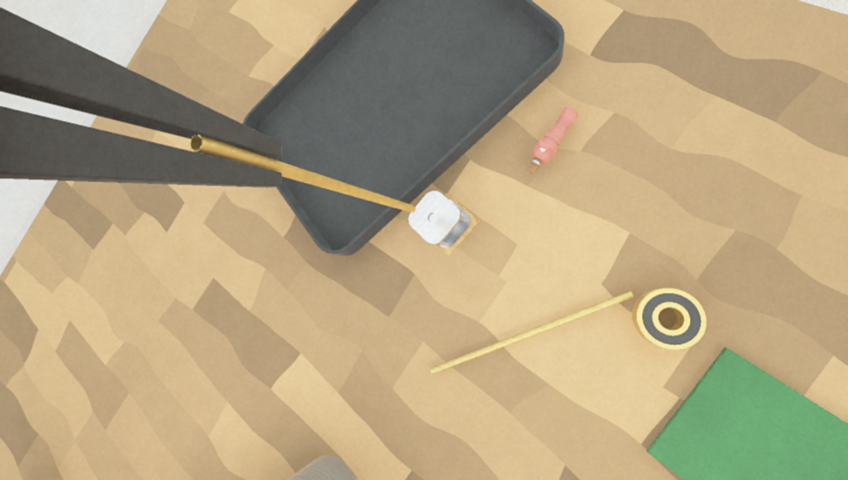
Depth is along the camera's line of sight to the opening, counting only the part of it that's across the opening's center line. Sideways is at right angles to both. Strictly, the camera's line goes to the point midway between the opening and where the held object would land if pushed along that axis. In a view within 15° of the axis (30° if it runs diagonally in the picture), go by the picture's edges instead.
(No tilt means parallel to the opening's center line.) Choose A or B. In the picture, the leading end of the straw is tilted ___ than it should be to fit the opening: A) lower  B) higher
B

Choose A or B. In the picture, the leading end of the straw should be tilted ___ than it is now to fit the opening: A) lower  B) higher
A

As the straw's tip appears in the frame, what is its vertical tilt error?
Tip tilted up

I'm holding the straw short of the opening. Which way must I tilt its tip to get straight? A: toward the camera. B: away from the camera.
A

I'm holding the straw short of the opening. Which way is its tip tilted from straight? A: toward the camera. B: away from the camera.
B

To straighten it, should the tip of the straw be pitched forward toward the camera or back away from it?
The tip should be pitched forward toward the camera.

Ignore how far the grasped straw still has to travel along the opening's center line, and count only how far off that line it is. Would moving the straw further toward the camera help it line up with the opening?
Yes

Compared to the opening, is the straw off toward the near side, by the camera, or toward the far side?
Toward the far side, 3.7 mm.

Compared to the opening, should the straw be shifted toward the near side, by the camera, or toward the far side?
Toward the near side, 3.7 mm.
